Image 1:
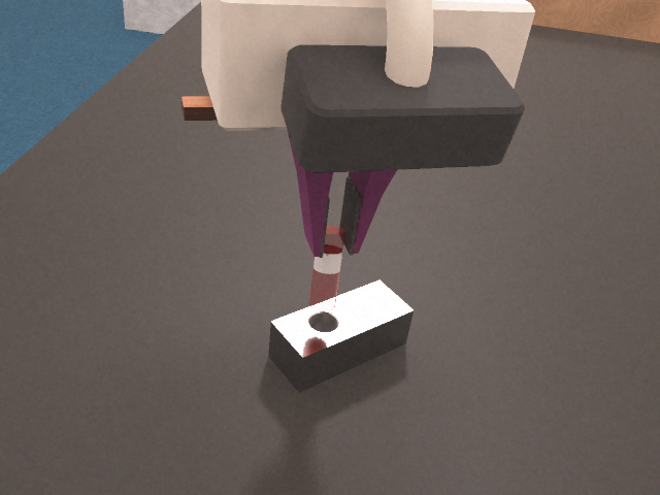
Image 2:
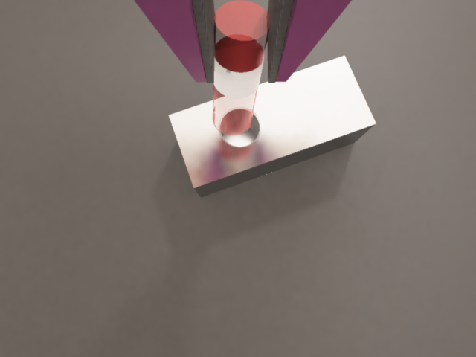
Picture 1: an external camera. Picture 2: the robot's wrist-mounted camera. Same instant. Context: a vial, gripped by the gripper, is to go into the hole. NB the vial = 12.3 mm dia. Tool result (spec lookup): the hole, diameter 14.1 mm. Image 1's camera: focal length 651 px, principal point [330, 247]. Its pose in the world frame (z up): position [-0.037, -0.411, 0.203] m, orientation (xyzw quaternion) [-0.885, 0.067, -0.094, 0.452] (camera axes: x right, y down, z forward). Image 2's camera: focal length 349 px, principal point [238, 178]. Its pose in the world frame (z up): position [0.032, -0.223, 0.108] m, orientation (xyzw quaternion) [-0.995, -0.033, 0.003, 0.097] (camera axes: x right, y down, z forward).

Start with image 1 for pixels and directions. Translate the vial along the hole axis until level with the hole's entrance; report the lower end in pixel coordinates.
[319, 325]
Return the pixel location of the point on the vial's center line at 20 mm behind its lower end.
[326, 267]
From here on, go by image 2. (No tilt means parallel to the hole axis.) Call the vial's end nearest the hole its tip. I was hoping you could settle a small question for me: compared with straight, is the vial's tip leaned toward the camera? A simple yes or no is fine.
Yes
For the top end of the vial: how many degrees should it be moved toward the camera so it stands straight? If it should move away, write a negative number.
+14°
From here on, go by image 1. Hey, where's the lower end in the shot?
[322, 306]
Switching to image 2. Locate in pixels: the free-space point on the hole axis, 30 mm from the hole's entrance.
[240, 89]
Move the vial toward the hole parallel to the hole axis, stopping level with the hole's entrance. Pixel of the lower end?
[232, 133]
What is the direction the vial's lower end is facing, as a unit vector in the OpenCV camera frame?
[-0.08, 0.42, 0.90]
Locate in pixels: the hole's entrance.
[239, 126]
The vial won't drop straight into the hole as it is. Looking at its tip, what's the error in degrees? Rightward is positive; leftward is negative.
-5°
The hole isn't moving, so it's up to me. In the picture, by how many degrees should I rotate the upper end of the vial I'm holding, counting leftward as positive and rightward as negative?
5°
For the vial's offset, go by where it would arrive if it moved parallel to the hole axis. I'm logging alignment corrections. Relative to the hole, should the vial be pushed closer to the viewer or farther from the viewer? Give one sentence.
It should be pushed farther from the viewer.
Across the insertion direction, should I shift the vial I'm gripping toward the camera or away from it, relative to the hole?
I should shift it away from the camera.
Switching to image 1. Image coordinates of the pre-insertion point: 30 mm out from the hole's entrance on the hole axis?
[330, 273]
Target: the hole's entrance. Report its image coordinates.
[323, 321]
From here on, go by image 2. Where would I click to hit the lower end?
[231, 121]
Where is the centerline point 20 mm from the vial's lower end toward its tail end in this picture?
[236, 77]
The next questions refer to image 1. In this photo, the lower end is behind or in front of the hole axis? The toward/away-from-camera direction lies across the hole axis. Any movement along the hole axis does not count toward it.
In front
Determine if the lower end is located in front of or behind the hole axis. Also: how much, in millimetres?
In front, 3.3 mm
